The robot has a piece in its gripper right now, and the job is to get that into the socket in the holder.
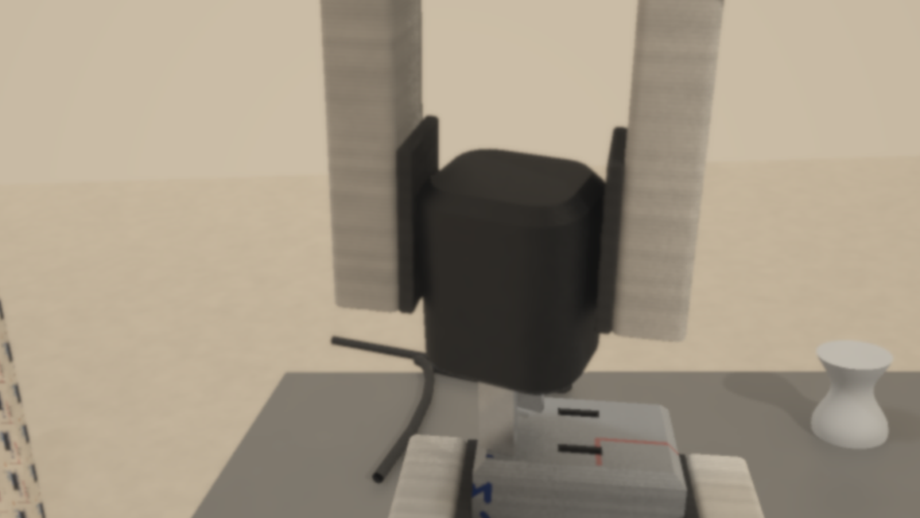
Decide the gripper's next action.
Tilt the piece's tail end 9° farther from the camera, pivoting on its leading end. Roll it 20° counterclockwise, as seen from its tail end. Move the piece 11.6 mm right and 3.2 mm farther from the camera. Then push it straight in.
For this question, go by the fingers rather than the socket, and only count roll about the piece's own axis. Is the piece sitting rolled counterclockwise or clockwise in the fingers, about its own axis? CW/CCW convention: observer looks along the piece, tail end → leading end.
Clockwise
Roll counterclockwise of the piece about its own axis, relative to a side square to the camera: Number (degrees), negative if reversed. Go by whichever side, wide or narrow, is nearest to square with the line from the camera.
-23
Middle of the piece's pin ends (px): (512, 428)
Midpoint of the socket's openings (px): (579, 430)
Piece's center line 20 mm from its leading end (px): (512, 331)
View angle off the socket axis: 60°
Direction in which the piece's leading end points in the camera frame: [0.04, 0.89, 0.45]
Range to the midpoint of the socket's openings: 17.3 cm
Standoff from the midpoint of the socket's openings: 1.2 mm
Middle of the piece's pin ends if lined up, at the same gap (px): (579, 424)
